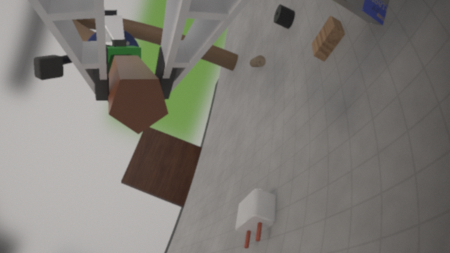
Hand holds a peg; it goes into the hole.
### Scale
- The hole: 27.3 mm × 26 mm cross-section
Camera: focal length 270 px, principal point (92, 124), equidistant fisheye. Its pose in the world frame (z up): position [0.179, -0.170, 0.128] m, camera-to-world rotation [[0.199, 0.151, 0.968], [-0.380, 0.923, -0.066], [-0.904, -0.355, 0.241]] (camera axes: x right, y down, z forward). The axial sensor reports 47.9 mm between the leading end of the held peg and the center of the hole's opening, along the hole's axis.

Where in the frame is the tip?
(126, 71)
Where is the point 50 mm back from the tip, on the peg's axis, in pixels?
(134, 91)
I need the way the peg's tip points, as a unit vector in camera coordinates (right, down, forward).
[0.05, -0.37, 0.93]
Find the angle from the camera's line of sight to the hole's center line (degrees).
9°
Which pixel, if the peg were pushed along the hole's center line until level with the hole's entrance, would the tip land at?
(119, 63)
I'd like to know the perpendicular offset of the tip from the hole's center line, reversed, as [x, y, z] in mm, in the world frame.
[2.1, 2.5, -2.8]
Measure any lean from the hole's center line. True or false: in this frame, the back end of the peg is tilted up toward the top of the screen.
False
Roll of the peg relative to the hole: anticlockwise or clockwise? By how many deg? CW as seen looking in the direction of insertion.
Clockwise, 1°
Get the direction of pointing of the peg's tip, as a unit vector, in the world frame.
[0.85, -0.42, 0.31]
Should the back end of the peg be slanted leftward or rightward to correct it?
It should be slanted rightward.
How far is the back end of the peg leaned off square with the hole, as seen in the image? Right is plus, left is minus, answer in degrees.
-2°
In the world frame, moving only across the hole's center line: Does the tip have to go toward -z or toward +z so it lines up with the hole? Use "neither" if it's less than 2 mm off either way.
-z
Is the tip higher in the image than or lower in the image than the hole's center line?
Higher
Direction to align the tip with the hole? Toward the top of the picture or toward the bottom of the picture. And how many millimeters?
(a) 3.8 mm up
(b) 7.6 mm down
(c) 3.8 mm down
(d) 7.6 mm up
c
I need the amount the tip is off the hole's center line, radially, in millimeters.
4.3 mm
